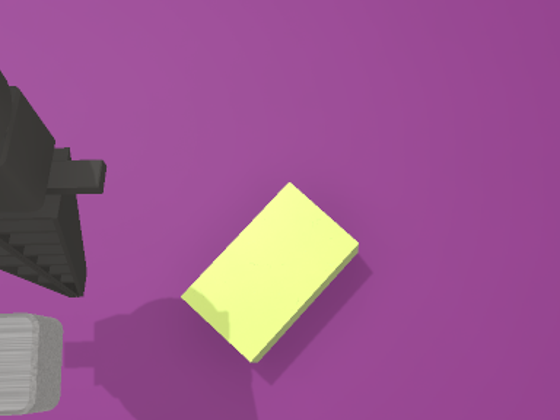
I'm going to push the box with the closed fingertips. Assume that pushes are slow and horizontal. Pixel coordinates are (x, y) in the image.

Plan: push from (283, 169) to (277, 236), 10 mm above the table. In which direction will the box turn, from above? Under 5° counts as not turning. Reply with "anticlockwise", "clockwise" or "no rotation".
clockwise
